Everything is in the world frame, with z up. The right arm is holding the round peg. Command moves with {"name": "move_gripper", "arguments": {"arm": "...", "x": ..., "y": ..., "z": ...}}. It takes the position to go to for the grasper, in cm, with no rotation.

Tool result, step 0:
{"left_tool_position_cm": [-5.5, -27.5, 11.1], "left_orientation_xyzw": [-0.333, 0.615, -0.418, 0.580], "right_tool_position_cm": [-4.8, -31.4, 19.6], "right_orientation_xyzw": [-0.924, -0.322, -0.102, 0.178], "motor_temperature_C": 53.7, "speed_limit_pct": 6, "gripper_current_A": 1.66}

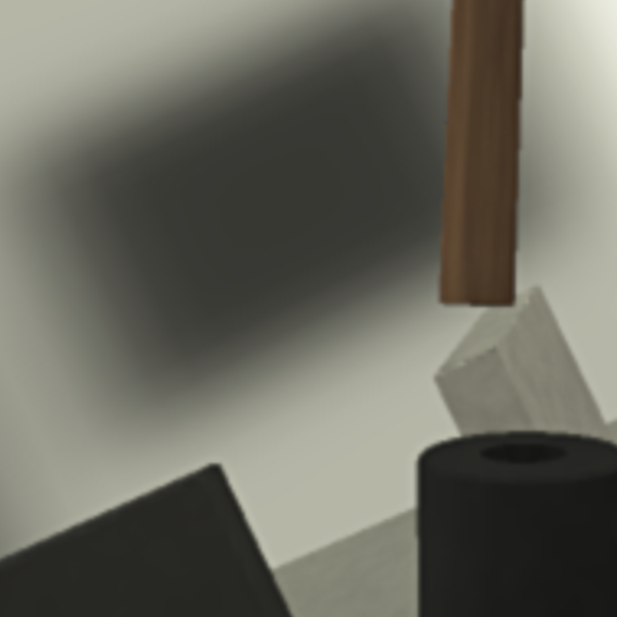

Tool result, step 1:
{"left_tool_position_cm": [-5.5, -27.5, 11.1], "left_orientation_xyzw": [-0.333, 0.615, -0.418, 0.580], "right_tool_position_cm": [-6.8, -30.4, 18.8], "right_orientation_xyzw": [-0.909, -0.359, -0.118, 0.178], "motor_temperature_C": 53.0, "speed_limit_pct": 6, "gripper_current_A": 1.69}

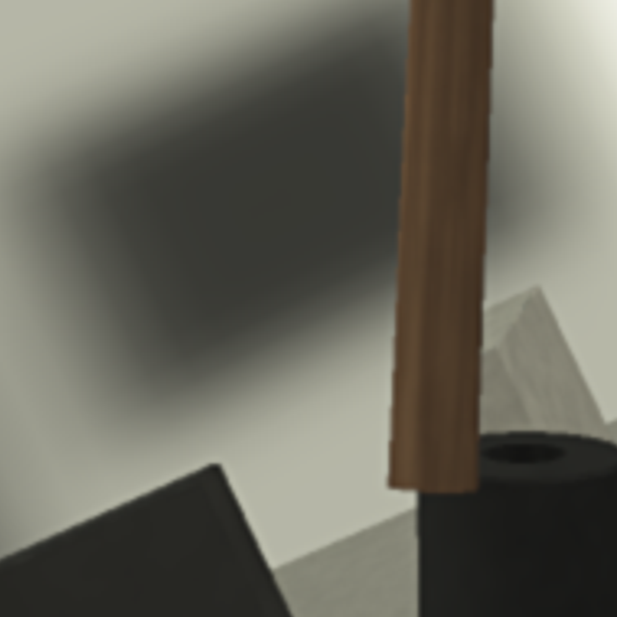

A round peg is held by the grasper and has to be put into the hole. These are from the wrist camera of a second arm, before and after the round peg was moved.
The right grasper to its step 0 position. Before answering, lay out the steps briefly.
Now at [-6.8, -30.4, 18.8]
Move by [2.0, -1.0, 0.8]
x: -6.8 + 2.0 = -4.8
y: -30.4 - 1.0 = -31.4
z: 18.8 + 0.8 = 19.6
Answer: {"name": "move_gripper", "arguments": {"arm": "right", "x": -4.8, "y": -31.4, "z": 19.6}}
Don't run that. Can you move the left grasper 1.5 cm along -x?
{"name": "move_gripper", "arguments": {"arm": "left", "x": -7.0, "y": -27.5, "z": 11.1}}
